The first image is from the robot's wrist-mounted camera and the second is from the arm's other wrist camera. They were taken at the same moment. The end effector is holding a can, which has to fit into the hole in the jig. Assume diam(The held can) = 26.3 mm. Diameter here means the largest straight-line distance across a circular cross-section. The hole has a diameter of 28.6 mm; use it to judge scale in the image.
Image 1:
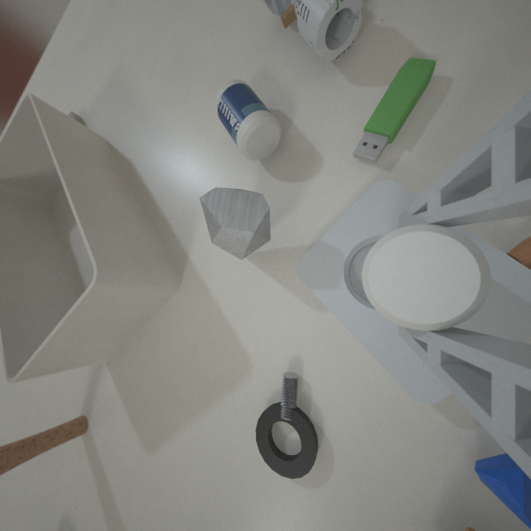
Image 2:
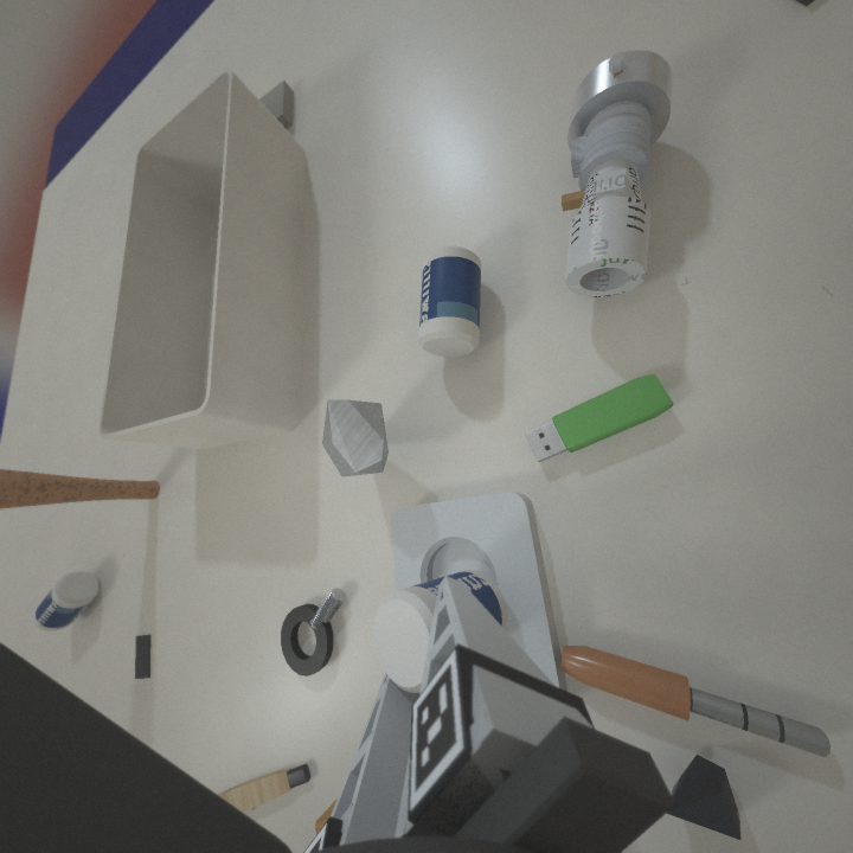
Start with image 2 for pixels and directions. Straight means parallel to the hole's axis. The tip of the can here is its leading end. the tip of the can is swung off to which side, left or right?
right
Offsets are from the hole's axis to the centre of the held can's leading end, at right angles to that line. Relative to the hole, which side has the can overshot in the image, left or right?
Right
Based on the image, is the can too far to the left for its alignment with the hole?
No
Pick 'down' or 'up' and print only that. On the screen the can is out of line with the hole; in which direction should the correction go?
up
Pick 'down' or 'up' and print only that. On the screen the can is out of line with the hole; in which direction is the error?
down
